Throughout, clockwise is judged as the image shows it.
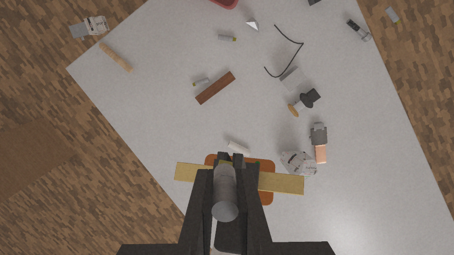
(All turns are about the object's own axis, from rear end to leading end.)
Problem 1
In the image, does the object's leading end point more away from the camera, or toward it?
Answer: Away

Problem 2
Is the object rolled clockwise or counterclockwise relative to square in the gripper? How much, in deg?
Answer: Clockwise, 14°
